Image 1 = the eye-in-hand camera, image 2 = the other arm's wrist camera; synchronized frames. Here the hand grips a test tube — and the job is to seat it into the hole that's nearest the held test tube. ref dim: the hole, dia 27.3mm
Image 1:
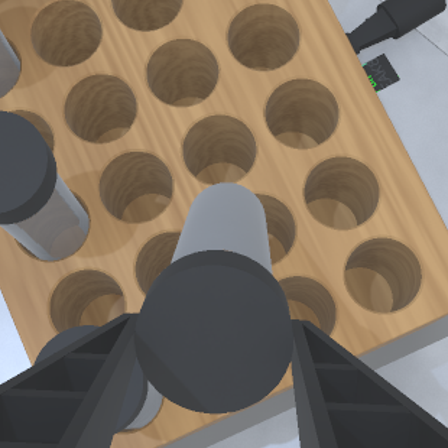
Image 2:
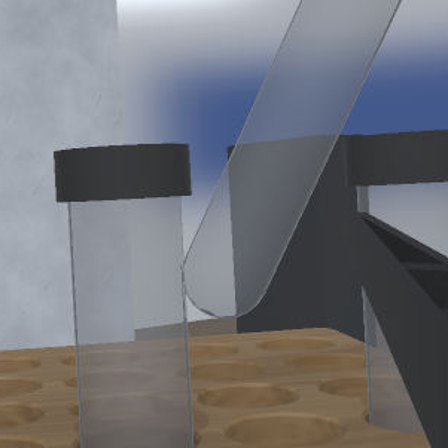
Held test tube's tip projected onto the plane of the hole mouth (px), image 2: [211, 377]

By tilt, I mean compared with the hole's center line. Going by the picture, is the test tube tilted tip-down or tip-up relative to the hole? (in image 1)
tip-up
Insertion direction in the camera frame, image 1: [0.03, 0.16, 0.99]
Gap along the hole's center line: 1.91 cm
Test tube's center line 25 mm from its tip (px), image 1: [225, 230]
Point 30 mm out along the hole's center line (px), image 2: [215, 271]
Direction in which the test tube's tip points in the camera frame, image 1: [0.04, -0.32, 0.95]
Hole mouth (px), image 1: [257, 229]
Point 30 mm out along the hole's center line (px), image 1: [260, 205]
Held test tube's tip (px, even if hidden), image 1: [227, 213]
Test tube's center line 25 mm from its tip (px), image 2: [242, 235]
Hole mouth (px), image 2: [220, 369]
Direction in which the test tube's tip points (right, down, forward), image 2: [-0.39, 0.91, 0.15]

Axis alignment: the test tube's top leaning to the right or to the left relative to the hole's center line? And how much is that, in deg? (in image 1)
1 degree left

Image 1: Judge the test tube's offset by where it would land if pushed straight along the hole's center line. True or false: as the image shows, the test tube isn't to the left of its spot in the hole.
False

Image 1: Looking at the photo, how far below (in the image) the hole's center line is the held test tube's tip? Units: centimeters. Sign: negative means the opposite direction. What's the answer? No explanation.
-0.05
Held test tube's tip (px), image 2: [207, 312]
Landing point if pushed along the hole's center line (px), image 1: [228, 228]

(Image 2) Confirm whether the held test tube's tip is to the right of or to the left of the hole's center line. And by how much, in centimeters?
0.29 cm left

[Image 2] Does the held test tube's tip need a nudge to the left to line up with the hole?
No

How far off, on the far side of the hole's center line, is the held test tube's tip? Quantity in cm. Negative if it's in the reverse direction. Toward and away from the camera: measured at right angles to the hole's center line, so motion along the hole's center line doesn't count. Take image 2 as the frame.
-1.03

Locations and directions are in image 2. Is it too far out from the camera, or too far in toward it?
Too far in toward the camera, 10.3 mm.
